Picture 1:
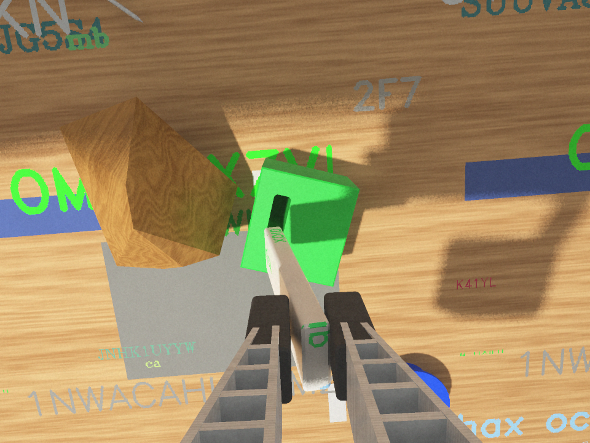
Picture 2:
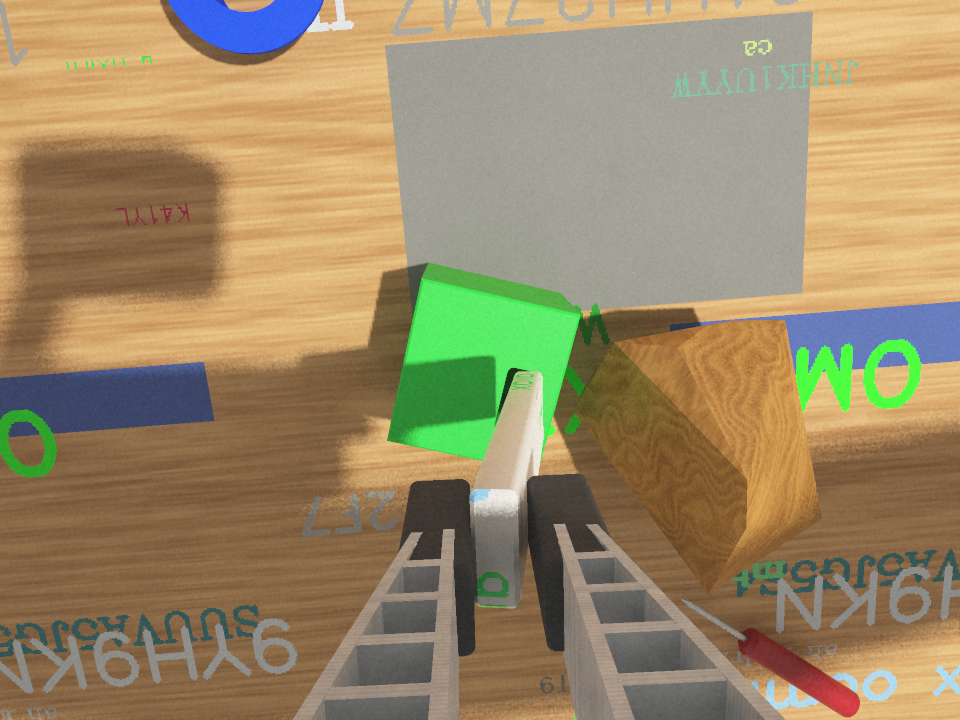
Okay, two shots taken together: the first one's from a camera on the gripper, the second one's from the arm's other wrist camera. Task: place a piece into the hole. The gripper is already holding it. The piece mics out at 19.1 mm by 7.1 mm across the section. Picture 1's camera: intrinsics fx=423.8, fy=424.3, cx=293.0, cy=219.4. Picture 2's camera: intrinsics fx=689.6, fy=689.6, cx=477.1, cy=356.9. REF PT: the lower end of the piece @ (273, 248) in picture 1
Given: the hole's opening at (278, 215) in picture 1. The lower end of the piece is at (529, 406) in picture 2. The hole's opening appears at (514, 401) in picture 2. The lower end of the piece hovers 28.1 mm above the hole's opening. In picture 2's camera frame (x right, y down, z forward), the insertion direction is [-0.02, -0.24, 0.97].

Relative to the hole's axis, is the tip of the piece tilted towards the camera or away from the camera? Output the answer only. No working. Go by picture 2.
Away

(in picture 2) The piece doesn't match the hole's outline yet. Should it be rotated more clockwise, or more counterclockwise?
It should be rotated more clockwise.

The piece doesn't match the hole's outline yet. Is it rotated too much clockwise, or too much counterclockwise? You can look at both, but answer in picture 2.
It's rotated too much counterclockwise.

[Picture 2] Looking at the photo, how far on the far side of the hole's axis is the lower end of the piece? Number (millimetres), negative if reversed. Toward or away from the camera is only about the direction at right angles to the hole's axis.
-7

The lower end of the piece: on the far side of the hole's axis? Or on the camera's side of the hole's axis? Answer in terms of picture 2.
Camera's side

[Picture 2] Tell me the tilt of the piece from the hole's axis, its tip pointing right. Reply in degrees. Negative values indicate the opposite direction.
8
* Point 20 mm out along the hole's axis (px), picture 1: (277, 226)
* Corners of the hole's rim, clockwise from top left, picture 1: (274, 193), (291, 197), (282, 237), (265, 233)
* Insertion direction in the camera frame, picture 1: [-0.02, -0.24, 0.97]
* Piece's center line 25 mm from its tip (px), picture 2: (522, 436)
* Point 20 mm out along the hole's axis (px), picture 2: (519, 423)
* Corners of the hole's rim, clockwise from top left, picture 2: (508, 366), (535, 372), (519, 434), (493, 429)
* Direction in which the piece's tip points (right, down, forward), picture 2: [0.14, -0.20, 0.97]
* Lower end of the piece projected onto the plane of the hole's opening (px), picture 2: (520, 377)
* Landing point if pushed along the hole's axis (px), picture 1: (275, 230)
